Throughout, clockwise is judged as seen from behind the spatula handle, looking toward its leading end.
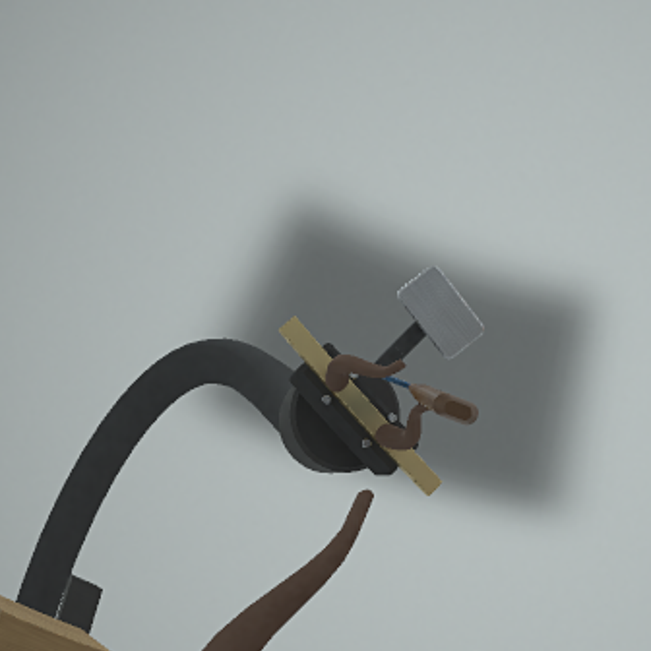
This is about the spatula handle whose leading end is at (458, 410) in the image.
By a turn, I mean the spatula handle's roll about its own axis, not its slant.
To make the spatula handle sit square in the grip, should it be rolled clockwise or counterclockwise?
counterclockwise
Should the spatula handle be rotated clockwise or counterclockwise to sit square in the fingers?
counterclockwise
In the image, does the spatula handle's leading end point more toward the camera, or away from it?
toward
